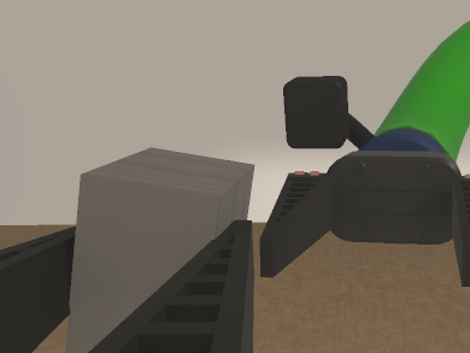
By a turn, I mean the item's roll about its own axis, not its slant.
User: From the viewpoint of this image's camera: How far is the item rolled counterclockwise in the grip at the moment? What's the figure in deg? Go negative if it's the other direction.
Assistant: -10

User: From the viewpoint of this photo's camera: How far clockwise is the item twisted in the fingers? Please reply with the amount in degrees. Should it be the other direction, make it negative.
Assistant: 10

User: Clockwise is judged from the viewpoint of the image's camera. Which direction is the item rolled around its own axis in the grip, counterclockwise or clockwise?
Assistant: Clockwise

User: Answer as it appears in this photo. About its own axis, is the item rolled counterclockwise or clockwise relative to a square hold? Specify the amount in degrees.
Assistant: Clockwise, 10 degrees
